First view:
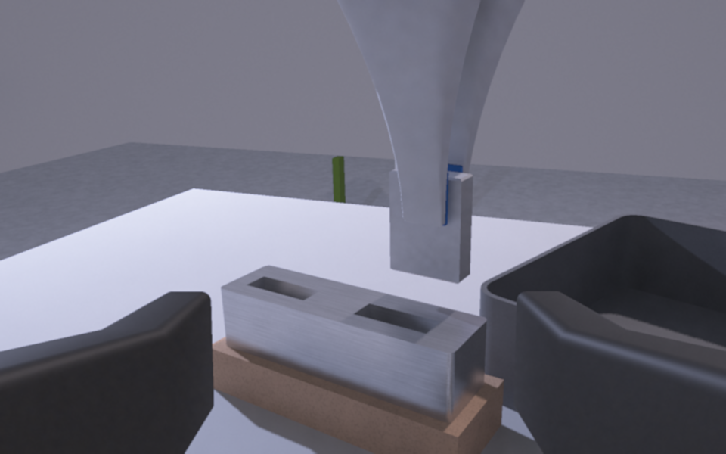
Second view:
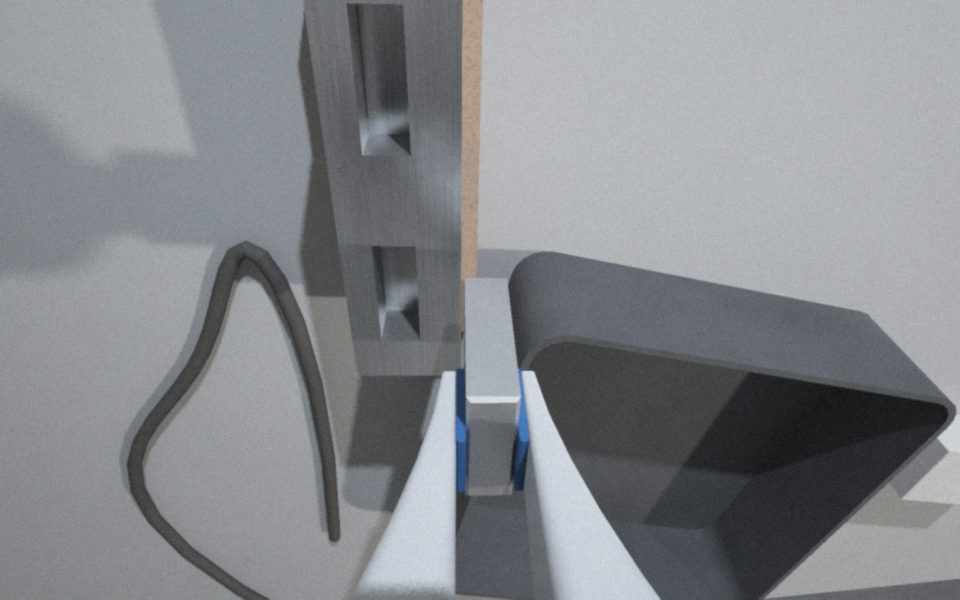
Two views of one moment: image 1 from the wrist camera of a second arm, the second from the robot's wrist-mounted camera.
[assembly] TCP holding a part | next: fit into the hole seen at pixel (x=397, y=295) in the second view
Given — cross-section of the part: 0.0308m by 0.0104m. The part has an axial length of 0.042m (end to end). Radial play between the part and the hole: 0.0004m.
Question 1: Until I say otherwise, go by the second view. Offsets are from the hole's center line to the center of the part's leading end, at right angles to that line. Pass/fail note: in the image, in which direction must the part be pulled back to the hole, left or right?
Left
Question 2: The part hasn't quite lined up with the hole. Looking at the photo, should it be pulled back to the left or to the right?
It should be pulled back to the left.
